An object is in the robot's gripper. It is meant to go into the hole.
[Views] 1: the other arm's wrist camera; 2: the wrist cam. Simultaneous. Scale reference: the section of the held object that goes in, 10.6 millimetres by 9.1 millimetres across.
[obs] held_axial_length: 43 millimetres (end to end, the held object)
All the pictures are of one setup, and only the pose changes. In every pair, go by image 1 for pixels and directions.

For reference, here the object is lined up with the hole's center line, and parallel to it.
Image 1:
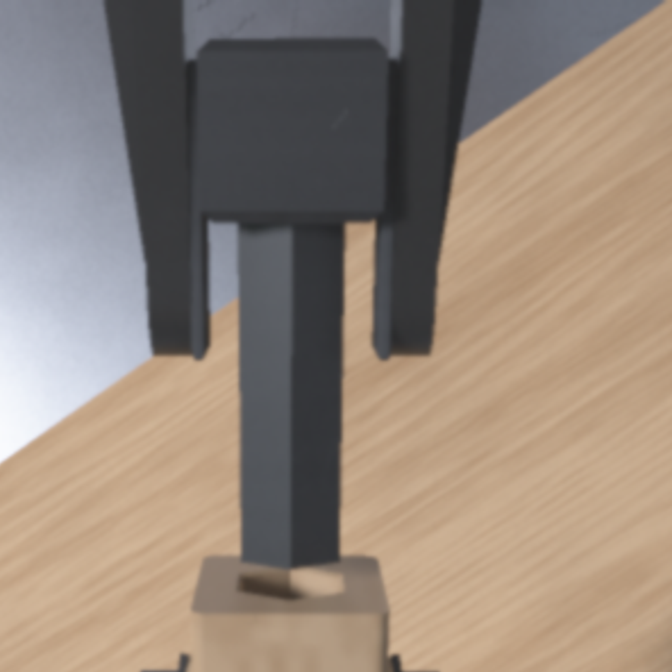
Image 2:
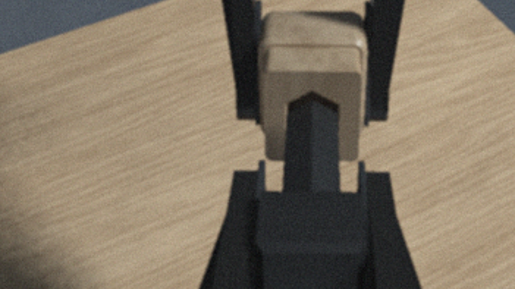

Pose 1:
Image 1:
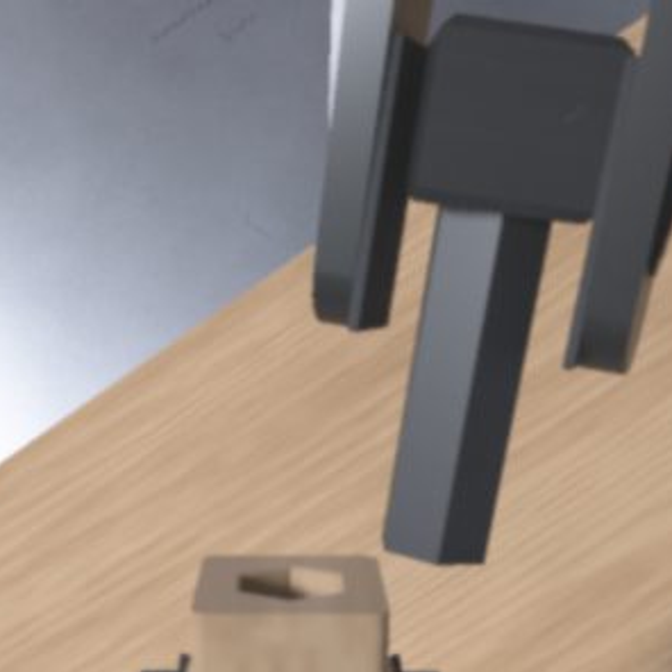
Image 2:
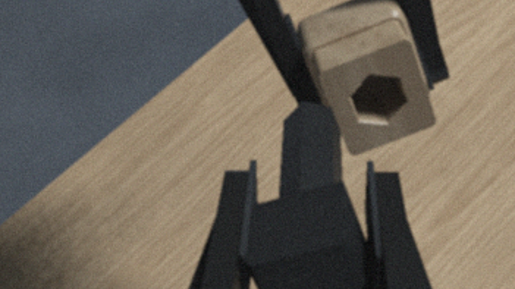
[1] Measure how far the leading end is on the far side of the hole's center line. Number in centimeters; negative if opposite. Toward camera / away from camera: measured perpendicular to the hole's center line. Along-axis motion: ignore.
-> -0.13
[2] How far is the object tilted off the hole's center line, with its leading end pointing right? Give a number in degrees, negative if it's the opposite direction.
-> -8
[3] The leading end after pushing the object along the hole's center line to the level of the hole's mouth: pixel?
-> x=430, y=589
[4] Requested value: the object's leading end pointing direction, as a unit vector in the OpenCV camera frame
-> [-0.13, 0.93, 0.34]

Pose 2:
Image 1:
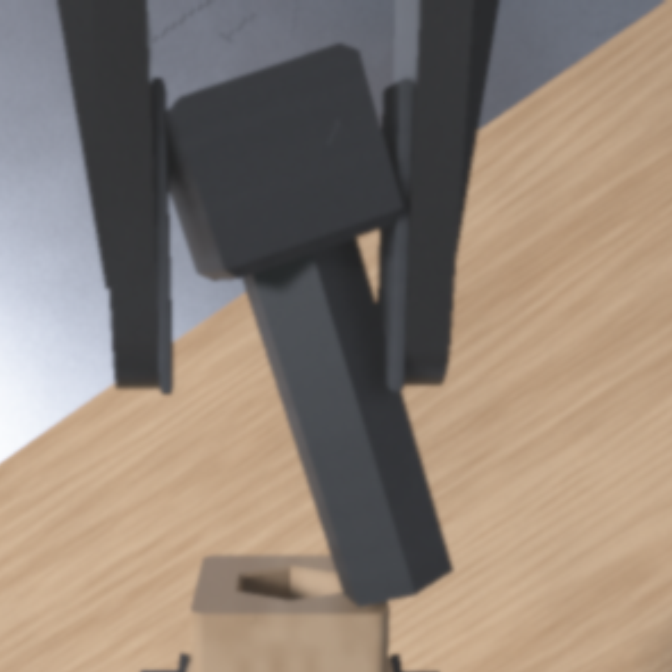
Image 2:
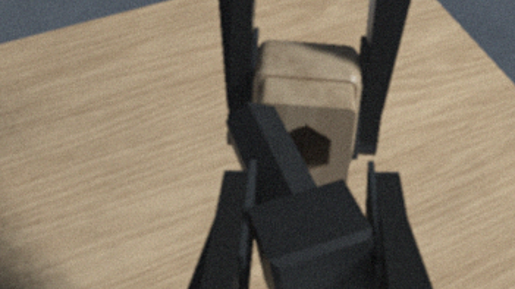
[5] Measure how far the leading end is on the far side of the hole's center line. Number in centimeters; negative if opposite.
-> -0.53
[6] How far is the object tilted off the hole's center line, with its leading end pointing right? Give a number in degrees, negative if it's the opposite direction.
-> +18
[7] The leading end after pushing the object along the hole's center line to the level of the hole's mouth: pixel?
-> x=396, y=600
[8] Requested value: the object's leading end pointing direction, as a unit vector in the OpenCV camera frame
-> [0.31, 0.90, 0.32]
